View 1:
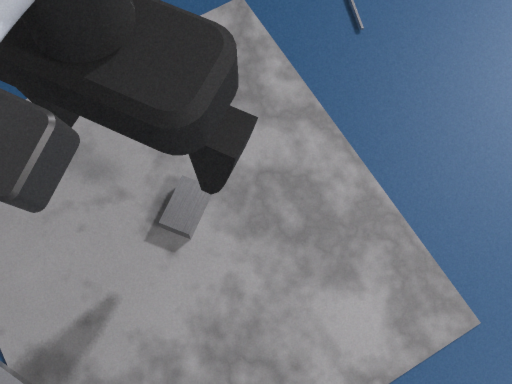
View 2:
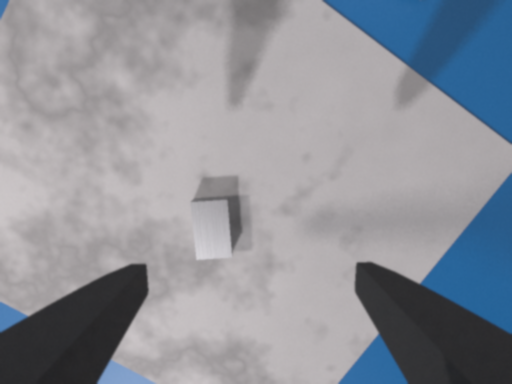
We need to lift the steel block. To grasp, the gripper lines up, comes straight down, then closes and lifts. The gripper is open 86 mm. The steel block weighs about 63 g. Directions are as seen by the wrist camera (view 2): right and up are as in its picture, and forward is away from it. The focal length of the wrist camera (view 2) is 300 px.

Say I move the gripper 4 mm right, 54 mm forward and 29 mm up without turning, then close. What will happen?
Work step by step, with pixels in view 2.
Open fingertips: [187, 203] and [331, 202]
Their height above the table: 6 mm
Way in: clear.
The fingers overlap it by 5 mm from their tips.
They only catch its edge, so the first finger pushes it aside.
Answer: A finger catches its edge, and pushes it aside.
